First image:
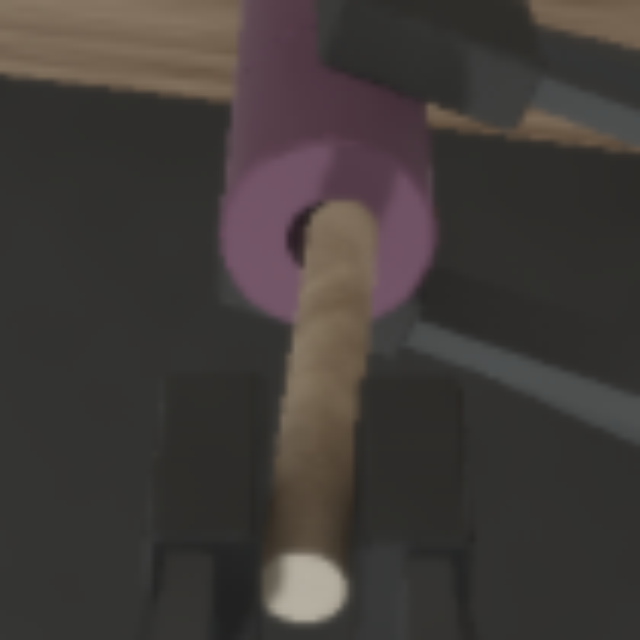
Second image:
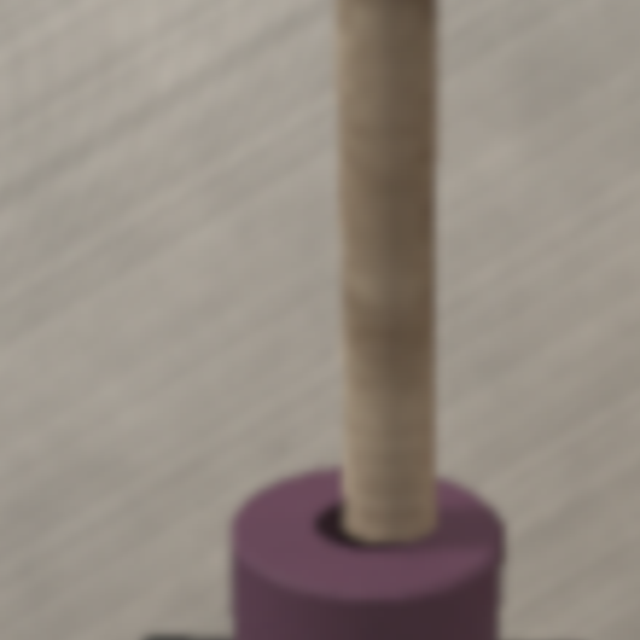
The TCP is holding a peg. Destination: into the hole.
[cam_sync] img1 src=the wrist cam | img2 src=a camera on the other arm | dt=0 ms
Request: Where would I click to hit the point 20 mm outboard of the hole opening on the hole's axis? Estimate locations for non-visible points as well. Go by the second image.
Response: (374, 189)
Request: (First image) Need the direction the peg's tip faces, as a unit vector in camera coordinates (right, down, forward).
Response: [0.11, -0.64, 0.76]
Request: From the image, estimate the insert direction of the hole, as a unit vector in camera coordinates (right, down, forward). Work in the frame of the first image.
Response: [0.05, -0.63, 0.77]
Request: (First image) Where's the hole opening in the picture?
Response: (327, 239)
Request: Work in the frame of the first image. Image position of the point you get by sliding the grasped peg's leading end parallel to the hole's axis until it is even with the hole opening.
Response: (343, 228)
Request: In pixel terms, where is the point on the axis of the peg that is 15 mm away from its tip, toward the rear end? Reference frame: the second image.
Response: (388, 272)
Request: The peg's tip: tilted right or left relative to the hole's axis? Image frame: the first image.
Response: right
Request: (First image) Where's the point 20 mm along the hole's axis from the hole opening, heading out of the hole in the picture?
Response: (326, 380)
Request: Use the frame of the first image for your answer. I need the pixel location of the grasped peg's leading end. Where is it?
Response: (343, 231)
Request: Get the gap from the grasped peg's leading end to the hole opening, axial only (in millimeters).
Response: 0.5
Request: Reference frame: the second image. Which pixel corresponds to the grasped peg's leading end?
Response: (390, 523)
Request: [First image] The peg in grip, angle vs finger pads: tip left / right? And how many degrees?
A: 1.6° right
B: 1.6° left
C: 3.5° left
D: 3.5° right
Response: D
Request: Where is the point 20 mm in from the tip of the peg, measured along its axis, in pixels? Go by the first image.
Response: (326, 374)
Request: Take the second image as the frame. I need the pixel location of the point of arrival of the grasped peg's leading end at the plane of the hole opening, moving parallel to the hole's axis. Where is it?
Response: (390, 530)
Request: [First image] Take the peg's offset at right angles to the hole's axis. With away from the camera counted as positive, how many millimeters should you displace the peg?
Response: 0.9 mm
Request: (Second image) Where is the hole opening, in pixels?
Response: (367, 524)
